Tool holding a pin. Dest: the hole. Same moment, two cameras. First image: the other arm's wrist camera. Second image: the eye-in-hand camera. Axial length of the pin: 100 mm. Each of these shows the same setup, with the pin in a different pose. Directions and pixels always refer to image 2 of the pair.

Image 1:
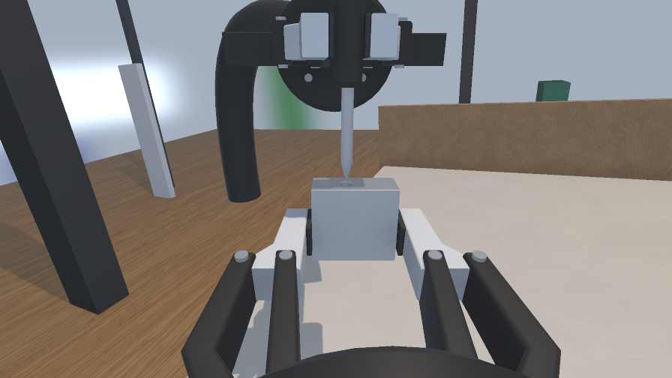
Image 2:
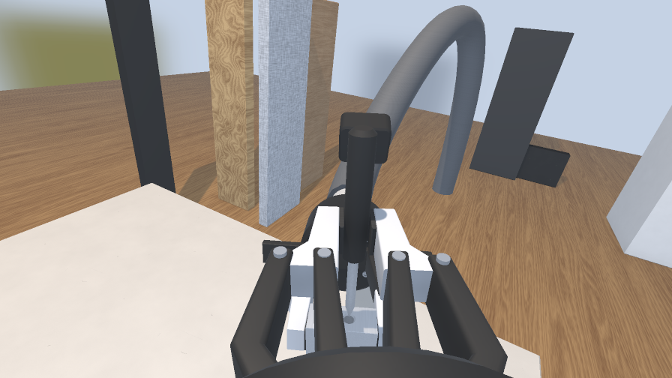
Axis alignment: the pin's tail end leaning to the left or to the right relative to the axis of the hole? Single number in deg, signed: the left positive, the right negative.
0

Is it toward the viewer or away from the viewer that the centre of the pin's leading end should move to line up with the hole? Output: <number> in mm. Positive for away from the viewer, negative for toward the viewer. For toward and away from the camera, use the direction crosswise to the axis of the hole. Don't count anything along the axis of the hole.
0.0

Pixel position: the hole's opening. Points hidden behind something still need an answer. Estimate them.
[349, 318]

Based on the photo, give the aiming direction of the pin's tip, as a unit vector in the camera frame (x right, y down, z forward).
[-0.03, 0.89, 0.45]

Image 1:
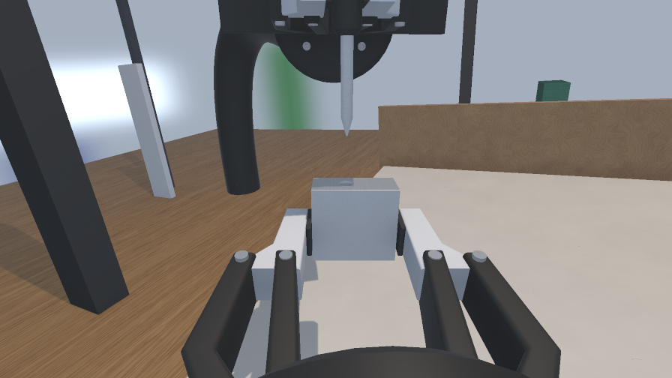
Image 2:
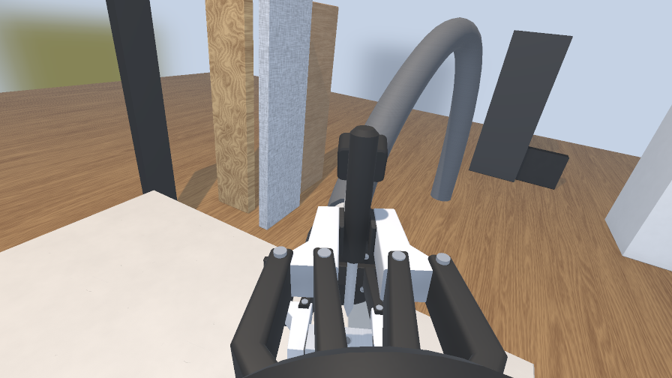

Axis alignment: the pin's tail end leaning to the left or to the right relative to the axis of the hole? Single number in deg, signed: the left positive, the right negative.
-1

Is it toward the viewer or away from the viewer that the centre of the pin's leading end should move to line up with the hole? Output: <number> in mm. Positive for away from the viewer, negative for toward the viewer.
+1.9

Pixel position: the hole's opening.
[345, 339]

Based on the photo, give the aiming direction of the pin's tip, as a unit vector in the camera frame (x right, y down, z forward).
[-0.04, 0.89, 0.44]

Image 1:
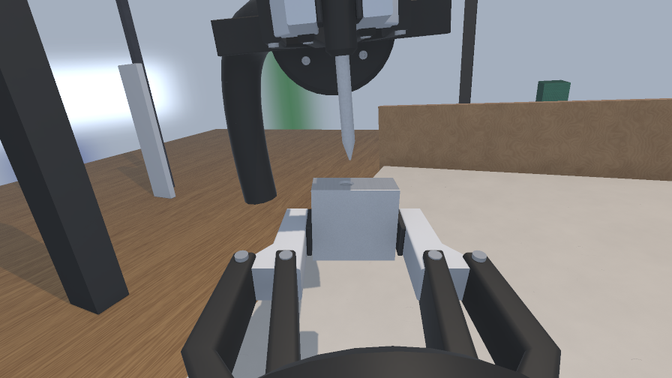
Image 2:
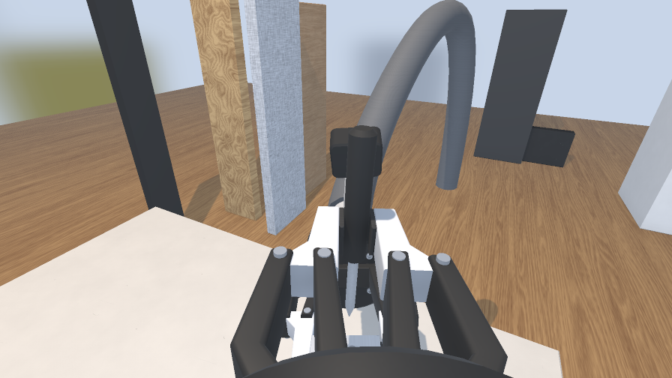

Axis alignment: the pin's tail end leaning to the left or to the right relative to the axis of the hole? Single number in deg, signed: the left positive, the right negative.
-5

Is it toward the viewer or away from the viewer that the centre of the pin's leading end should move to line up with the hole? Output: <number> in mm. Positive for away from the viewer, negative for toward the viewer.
-9.5

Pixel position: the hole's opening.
[351, 349]

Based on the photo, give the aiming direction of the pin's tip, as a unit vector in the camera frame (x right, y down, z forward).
[-0.03, 0.89, 0.45]
